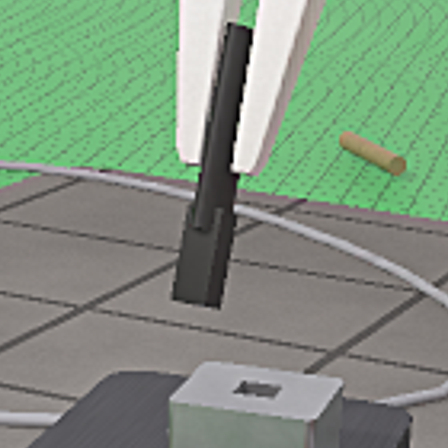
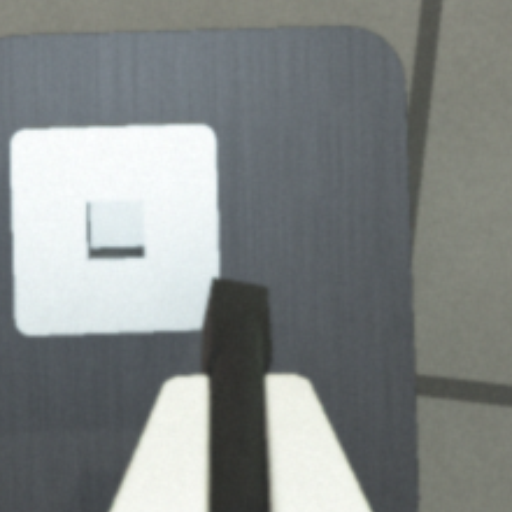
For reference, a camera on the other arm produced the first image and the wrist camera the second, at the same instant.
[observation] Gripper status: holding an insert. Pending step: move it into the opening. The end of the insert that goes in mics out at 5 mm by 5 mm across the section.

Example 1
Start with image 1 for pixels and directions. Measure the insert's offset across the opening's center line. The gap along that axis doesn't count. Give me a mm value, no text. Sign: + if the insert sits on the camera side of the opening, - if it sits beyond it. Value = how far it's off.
-8.3
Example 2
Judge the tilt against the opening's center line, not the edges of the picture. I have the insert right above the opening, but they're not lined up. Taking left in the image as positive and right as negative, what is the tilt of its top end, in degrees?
-7°
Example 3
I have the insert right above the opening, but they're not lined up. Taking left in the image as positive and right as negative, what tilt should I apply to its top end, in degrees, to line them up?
7°
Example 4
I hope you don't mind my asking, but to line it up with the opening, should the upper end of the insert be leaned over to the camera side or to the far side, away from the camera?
Camera side
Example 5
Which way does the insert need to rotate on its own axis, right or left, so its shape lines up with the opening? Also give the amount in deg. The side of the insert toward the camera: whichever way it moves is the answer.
12 degrees right
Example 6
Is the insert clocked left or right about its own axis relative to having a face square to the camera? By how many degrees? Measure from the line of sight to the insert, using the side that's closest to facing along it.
Hard to tell from this view: somewhere between 56 degrees left and 17 degrees left. I'd look again from closer, or from another side.
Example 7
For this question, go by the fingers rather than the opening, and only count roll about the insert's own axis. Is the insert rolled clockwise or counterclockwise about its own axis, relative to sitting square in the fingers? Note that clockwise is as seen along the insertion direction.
Clockwise
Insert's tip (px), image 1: (195, 305)
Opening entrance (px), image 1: (258, 389)
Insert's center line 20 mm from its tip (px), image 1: (224, 151)
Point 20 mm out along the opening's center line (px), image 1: (268, 235)
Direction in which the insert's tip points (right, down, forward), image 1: [-0.19, 0.98, 0.06]
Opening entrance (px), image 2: (115, 229)
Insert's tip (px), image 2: (234, 305)
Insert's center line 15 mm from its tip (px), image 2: (236, 393)
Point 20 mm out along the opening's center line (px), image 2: (110, 257)
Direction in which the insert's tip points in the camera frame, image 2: [0.02, -0.29, 0.96]
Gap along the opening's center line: 8.3 mm
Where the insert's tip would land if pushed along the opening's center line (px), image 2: (229, 291)
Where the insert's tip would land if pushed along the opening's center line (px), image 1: (191, 366)
